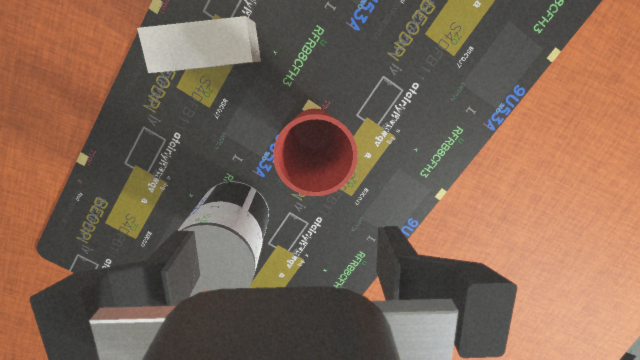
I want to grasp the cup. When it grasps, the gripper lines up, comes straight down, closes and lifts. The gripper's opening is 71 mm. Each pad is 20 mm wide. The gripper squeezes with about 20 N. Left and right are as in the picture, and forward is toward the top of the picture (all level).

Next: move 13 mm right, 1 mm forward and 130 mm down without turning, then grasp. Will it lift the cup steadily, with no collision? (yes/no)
no
